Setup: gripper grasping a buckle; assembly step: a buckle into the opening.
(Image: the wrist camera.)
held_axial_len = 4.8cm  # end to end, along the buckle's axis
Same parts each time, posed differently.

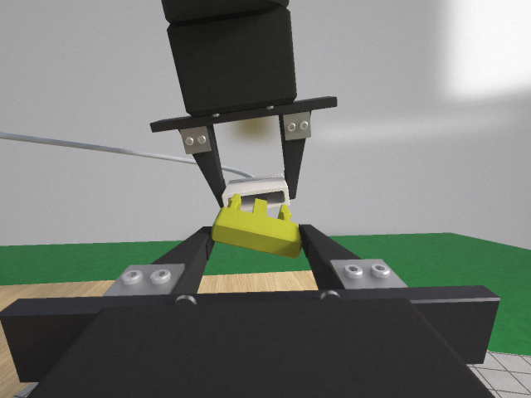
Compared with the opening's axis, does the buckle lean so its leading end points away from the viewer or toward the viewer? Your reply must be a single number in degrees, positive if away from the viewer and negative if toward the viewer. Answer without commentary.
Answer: -2
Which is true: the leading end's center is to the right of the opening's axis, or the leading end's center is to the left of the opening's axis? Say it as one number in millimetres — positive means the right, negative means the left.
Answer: 2.7
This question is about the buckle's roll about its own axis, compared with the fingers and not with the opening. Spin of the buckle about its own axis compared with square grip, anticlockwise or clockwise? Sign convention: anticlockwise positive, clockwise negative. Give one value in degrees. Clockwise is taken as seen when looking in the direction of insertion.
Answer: -14
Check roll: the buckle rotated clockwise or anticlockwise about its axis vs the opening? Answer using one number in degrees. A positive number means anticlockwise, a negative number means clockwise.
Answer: -21
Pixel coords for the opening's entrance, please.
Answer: [256, 200]

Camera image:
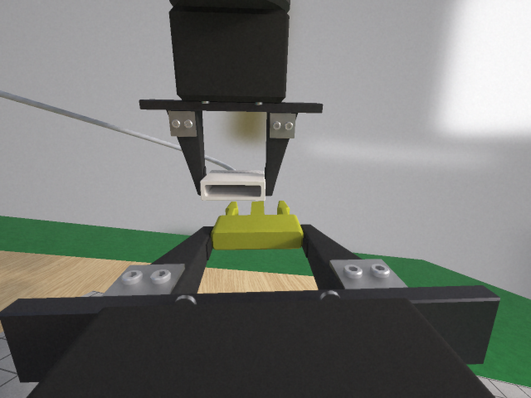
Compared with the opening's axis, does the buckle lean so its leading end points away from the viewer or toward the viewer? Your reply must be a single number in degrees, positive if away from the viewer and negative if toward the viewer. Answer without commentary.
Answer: -1
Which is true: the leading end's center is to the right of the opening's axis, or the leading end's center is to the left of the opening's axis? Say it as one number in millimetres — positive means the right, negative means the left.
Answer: 17.6
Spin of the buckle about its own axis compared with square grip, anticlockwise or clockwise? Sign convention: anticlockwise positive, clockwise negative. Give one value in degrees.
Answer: 0
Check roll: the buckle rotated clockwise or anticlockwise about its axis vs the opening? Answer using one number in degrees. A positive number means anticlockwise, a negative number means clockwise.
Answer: 1
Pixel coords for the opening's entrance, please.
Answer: [232, 190]

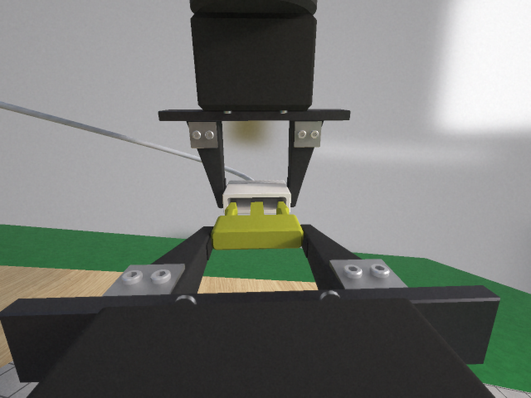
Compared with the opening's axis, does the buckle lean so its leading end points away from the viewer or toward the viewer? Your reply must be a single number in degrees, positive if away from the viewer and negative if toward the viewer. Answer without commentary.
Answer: 0
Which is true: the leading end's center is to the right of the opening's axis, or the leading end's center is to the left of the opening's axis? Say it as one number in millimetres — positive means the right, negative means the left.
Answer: 0.0
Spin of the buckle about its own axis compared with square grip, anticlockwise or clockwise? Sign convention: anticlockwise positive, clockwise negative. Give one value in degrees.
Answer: 0
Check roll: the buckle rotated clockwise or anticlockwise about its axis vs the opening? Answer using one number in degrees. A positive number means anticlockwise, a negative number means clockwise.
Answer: 0
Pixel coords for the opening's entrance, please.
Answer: [256, 203]

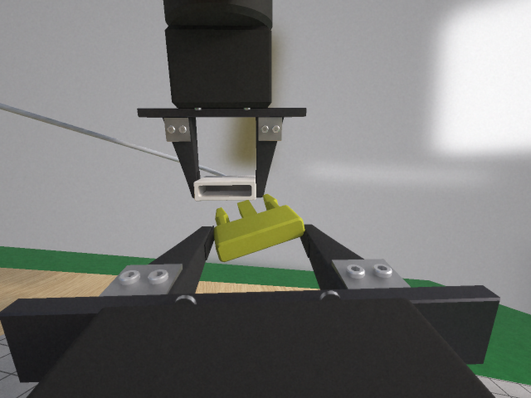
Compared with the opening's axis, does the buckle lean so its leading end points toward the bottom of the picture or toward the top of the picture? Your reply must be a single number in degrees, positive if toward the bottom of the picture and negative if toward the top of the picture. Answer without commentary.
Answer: -7
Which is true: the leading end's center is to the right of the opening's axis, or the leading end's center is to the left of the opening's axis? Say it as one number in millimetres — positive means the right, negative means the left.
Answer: 14.8
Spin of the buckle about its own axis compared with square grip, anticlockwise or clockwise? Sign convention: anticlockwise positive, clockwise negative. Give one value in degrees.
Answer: 12
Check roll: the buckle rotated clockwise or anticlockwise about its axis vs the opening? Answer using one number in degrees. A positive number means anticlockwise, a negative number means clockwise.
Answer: 13
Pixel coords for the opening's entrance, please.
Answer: [225, 191]

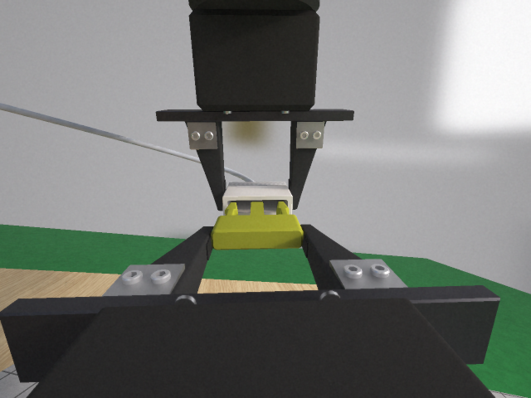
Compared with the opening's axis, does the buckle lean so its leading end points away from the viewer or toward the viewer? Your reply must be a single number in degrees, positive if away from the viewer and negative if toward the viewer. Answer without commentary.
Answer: 0
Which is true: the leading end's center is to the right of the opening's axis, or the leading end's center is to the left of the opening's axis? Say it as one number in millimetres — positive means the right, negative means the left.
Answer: -0.3
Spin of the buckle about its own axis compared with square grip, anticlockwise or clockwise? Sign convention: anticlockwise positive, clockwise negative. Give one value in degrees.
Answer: 0
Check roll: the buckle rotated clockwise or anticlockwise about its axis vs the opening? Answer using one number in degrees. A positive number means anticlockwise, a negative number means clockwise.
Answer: 0
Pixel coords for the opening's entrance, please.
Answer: [257, 206]
